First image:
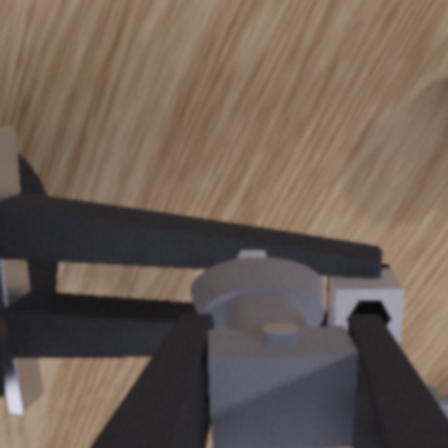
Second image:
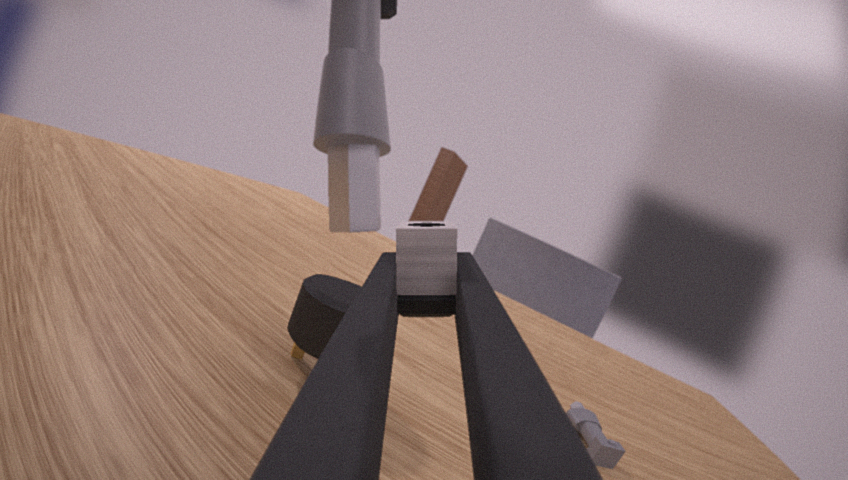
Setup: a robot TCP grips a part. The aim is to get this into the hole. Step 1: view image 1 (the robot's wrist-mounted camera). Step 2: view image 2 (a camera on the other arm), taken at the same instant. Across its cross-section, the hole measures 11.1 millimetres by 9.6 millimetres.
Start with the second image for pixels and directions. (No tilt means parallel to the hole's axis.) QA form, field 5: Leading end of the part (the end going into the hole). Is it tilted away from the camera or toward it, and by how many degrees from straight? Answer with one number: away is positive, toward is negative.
-4°
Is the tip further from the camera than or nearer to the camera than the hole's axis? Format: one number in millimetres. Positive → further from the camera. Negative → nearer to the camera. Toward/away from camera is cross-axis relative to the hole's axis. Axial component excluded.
-27.4
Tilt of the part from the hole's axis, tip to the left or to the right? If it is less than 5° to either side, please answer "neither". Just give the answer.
neither
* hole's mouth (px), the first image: (369, 319)
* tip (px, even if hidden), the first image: (252, 269)
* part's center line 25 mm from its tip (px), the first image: (260, 303)
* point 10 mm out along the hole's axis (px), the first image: (375, 335)
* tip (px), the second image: (355, 231)
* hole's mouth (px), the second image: (426, 224)
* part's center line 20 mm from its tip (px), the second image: (354, 129)
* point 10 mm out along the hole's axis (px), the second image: (426, 187)
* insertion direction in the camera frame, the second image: [0.00, 0.99, 0.15]
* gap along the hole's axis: 1.9 mm
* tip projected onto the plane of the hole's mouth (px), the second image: (356, 241)
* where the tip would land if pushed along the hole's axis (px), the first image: (252, 266)
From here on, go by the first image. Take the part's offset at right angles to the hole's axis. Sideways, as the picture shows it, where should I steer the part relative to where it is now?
Further right
